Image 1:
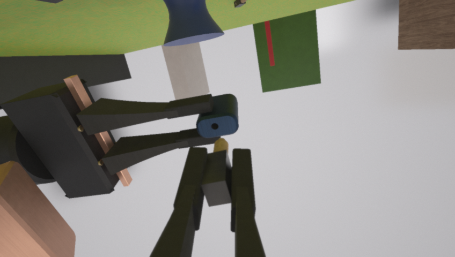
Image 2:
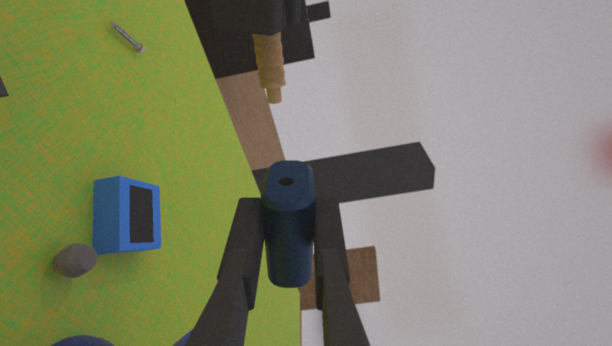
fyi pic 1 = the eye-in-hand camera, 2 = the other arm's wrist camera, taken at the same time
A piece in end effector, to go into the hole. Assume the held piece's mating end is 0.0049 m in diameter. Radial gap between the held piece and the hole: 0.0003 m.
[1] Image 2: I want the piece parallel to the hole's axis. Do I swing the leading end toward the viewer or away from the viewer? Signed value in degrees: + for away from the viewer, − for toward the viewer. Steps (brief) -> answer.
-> Leading end at (275, 101)
20 mm back along its center line: (267, 38)
If it were straight, that would be at (271, 38)
The difference has a component of 0.3 px away from the viewer
At about 0.5 px/mm, that's 0.3 / 0.5 = 0.6 mm
Its tail end leans asin(0.6 / 20) = 2° that way, so its leading end points toward the viewer
So: 2

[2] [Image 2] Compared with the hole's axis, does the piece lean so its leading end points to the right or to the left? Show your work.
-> Leading end at (275, 101)
20 mm back along its center line: (267, 38)
If it were straight, that would be at (271, 38)
The difference has a component of 4.7 px to the left
At about 3.27 px/mm, that's 4.7 / 3.27 = 1.4 mm
Its tail end leans asin(1.4 / 20) = 4° that way, so its leading end points to the right
So: right

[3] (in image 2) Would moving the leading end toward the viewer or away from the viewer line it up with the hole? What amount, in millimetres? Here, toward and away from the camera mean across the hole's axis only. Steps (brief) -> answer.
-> Image 2: leading end at (275, 101), hole at (286, 181)
Image 1: leading end at (221, 141), hole at (214, 126)
Let g be the gap along the axis, d the offset away from image 2's camera, and s the offset to the right in image 2
s ≈ -2.7 mm
In image 2 it looks 27.4 mm out along the axis: 0.83 g + 0.56 d + 0.01 s = 27.4
In image 1 it looks 5.8 mm across the axis (right is positive): 0.9 d + 0.44 s = 5.8
Solving: g = 27.8 mm, d = 7.8 mm
So: toward, 7.8 mm

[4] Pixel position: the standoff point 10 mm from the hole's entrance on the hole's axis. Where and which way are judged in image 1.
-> (213, 133)

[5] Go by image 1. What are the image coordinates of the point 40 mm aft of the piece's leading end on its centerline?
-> (217, 181)

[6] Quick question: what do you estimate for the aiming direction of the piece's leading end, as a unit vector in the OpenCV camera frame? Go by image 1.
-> [0.03, -0.41, 0.91]

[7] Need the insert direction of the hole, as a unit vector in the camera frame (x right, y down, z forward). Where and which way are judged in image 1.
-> [0.04, -0.48, 0.88]

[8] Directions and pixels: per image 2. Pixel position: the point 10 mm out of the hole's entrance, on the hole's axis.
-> (285, 157)

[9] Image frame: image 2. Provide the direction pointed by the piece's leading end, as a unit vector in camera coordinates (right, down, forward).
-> [0.07, 0.86, 0.51]

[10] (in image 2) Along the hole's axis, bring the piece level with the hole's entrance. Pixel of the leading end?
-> (278, 170)

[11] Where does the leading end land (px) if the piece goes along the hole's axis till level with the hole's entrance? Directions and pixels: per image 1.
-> (223, 120)

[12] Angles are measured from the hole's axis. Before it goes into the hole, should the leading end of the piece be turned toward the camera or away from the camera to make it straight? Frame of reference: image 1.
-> toward

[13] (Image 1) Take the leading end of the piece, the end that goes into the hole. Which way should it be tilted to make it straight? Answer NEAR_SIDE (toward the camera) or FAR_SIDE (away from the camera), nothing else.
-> NEAR_SIDE

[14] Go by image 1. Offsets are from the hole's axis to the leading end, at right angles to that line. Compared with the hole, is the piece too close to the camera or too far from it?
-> Too close

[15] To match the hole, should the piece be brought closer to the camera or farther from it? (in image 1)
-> Farther
